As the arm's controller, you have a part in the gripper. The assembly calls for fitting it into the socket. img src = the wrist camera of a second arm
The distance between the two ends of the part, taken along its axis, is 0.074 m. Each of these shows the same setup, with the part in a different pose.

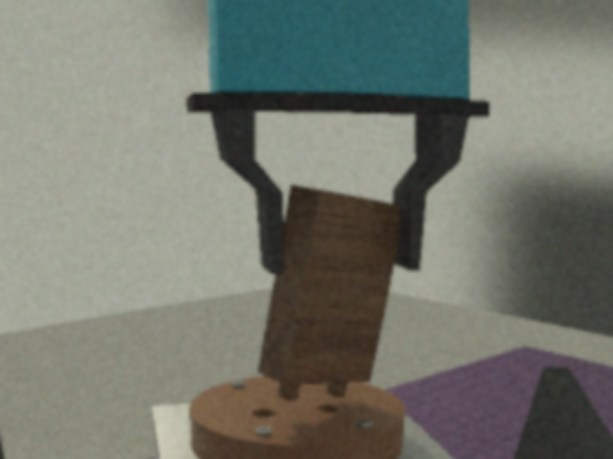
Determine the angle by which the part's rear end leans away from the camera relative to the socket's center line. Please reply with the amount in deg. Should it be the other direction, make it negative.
+3.0
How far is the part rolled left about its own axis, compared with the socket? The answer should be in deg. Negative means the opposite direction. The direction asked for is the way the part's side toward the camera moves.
-28.6
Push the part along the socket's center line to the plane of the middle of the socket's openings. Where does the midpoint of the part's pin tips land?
[311, 409]
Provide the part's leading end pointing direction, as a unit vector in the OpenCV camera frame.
[-0.16, 0.96, 0.25]

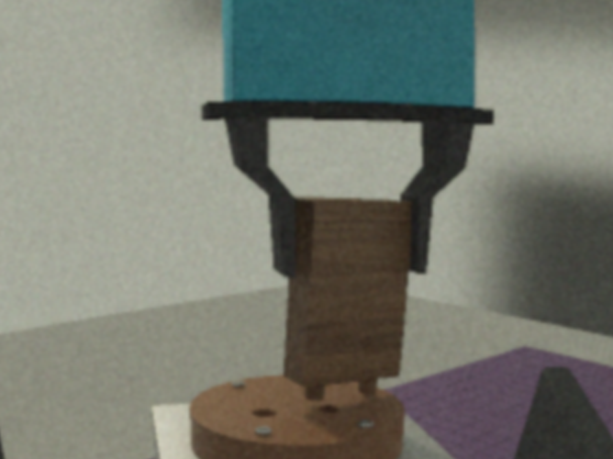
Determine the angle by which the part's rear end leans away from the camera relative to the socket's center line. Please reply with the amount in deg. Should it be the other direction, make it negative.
+0.5
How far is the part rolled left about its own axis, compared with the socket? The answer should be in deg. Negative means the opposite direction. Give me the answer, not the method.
-17.6
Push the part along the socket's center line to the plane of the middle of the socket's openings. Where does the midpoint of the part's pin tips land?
[340, 400]
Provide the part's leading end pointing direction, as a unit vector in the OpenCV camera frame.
[-0.04, 0.96, 0.28]
